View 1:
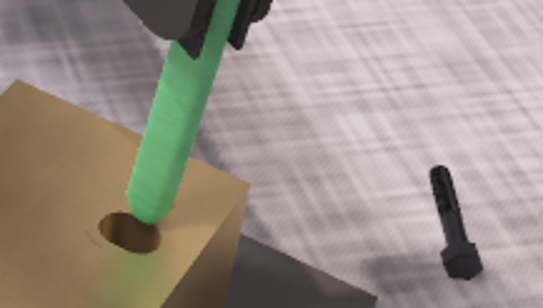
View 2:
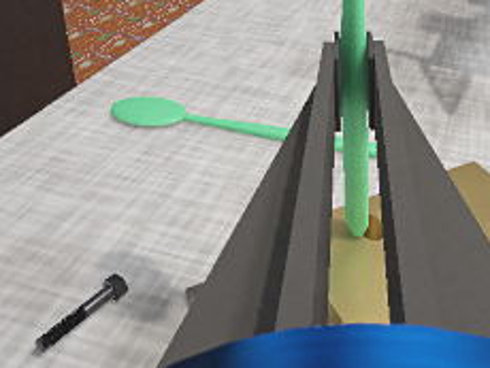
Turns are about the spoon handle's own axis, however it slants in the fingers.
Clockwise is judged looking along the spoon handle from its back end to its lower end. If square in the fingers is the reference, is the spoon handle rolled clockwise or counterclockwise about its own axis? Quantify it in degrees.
counterclockwise, 30°

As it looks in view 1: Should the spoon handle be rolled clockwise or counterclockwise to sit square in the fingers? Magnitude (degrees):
clockwise, 30°

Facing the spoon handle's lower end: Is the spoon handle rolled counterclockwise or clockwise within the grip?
clockwise

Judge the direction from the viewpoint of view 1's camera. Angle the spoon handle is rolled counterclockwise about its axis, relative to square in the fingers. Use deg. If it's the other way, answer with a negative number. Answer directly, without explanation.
30
